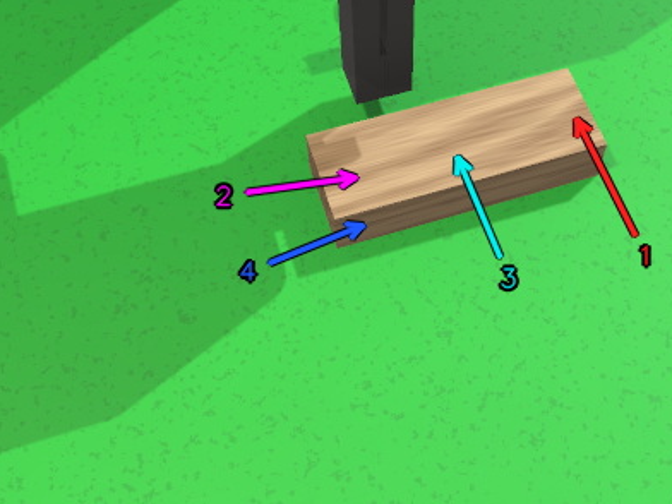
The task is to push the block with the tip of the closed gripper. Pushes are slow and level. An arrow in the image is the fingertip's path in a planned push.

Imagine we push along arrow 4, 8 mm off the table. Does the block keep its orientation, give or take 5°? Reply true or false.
true
